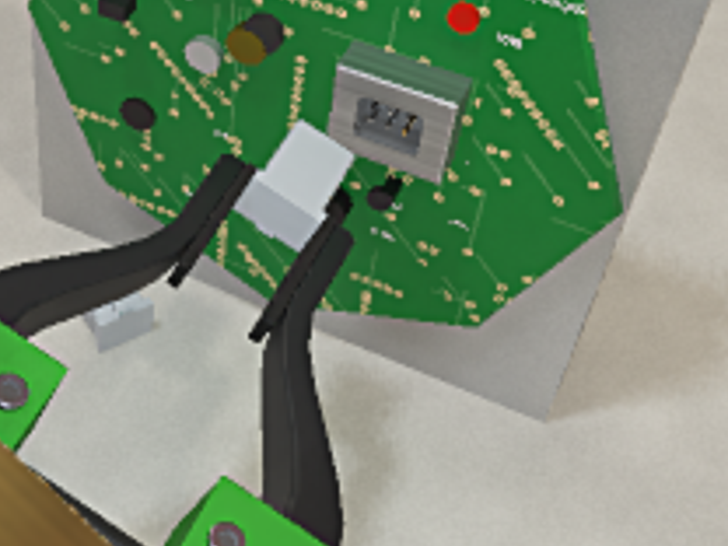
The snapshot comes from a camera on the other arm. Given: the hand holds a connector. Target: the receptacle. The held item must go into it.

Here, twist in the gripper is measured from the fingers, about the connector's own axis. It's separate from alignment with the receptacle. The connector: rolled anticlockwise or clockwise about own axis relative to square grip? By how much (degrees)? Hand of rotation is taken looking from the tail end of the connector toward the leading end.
0°

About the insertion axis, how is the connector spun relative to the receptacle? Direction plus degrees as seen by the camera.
CW 19°

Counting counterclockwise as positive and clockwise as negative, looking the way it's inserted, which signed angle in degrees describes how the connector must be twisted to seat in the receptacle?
19°

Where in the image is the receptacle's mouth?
(387, 126)

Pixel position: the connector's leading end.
(318, 150)

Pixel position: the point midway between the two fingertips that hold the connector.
(285, 201)

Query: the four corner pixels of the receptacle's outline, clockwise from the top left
(358, 95), (425, 118), (416, 157), (352, 134)

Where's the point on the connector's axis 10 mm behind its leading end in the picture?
(292, 189)

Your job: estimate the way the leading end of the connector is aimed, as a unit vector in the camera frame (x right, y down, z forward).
[0.50, -0.64, 0.58]

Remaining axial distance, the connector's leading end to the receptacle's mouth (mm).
10.9 mm

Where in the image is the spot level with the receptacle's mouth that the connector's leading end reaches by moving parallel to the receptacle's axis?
(344, 110)

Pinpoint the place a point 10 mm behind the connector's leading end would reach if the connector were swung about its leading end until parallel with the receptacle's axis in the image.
(292, 189)

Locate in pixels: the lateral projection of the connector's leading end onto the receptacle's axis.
(362, 167)
